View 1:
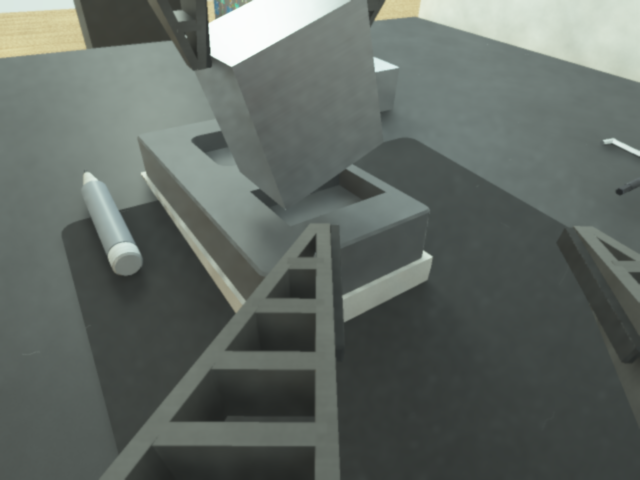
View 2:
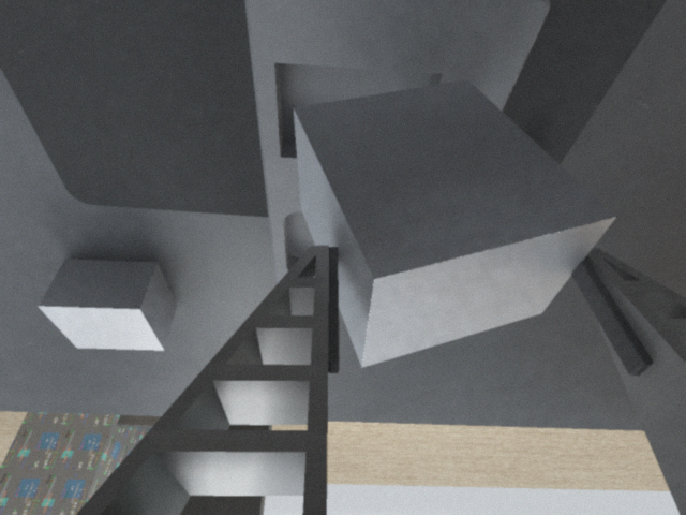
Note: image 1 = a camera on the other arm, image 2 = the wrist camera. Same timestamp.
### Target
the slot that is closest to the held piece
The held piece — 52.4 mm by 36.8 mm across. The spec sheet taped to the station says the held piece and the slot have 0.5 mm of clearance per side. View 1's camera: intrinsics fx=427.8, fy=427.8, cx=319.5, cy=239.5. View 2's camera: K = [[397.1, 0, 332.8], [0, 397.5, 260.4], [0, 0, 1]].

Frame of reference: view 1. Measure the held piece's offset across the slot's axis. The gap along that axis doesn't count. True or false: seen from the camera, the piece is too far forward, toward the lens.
True

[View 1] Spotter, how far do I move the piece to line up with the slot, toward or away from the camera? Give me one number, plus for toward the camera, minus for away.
-7.9 mm

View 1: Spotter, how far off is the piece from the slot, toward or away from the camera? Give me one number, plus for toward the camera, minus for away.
+7.9 mm

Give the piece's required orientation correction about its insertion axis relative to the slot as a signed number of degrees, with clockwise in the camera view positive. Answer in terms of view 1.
3°

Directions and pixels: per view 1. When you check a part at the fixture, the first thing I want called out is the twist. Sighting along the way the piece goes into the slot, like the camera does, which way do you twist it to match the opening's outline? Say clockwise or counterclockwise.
clockwise

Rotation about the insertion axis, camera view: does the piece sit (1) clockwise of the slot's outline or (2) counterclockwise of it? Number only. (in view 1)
2

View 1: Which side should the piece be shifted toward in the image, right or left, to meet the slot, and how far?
Right, 3.3 mm

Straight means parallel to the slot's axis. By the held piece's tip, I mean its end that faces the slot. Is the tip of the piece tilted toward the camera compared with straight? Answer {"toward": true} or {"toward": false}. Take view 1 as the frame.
{"toward": false}

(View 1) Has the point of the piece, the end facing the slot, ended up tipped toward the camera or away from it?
Away from it

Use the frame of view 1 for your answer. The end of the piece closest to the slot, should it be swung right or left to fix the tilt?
It should be swung left.

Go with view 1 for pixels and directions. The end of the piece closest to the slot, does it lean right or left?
It leans right.
